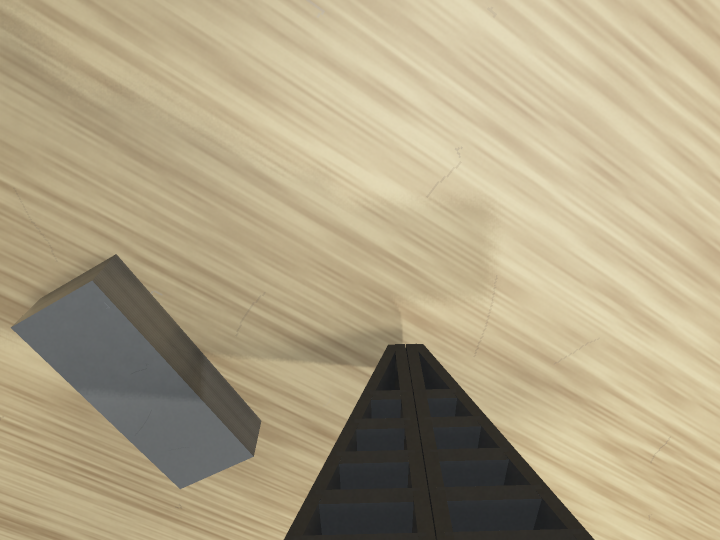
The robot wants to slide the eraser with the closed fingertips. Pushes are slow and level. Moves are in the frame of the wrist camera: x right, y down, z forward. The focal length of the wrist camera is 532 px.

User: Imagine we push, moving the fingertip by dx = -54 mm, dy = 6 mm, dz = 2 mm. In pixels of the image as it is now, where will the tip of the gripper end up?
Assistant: (178, 391)

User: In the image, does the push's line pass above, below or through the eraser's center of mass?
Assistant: Below it

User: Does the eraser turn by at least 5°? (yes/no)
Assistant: yes

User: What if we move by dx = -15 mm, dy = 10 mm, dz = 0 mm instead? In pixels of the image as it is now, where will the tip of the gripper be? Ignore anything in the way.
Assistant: (338, 410)

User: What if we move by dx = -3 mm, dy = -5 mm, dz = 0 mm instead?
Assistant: (391, 344)

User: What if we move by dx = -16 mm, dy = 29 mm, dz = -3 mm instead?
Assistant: (335, 497)

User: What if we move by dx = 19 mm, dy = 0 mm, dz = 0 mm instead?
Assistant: (483, 370)

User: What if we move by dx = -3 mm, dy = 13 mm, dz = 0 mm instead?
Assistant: (390, 424)

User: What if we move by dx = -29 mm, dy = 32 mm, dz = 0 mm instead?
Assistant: (281, 503)
